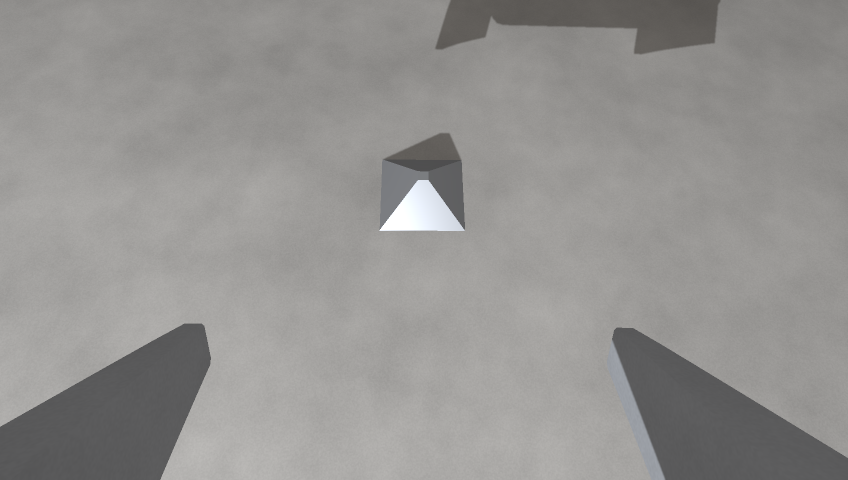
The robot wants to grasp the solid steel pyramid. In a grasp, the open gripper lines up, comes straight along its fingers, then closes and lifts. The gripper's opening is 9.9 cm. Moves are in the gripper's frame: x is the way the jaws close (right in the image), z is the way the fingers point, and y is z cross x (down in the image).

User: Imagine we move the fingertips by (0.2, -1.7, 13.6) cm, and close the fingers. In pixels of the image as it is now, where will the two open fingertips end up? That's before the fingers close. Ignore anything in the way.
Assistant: (317, 145) and (516, 149)

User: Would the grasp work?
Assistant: No.
